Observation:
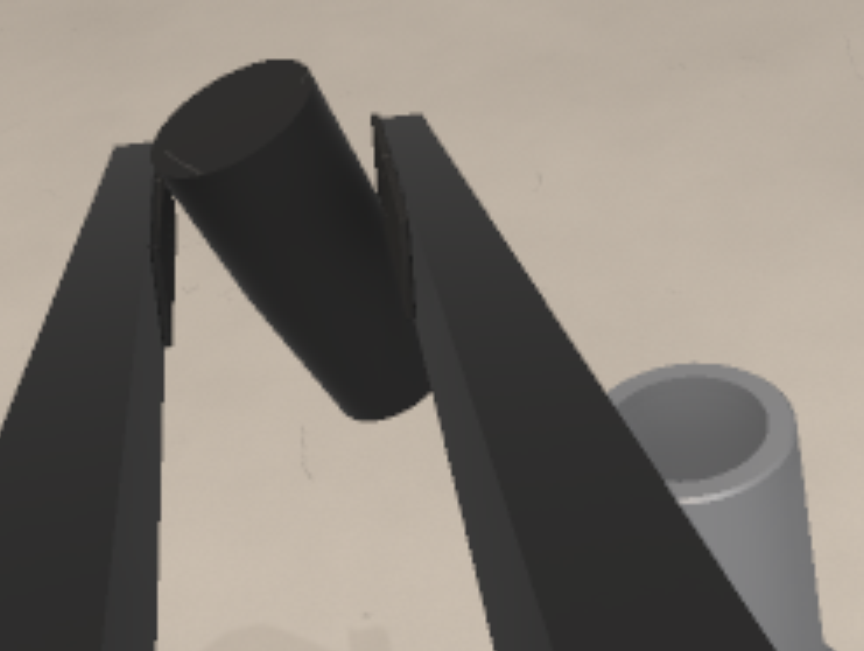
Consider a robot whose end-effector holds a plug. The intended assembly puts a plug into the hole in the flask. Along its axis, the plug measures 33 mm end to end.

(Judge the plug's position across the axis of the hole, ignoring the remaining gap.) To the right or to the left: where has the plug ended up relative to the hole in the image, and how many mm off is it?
To the left, 26.7 mm
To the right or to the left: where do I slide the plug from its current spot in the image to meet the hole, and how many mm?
To the right, 26.7 mm
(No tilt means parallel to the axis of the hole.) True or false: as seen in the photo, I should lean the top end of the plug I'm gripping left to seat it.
False
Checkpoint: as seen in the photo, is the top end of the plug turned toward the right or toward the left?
left
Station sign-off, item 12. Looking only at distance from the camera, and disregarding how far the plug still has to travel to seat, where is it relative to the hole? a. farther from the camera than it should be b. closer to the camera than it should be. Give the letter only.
a
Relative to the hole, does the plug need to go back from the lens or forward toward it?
Forward toward the lens, 3.9 mm.
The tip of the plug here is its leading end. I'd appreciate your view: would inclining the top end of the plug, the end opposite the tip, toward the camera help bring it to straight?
No
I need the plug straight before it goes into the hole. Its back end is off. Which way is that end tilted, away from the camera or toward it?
Toward the camera.
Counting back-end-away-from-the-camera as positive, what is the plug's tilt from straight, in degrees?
-5 degrees
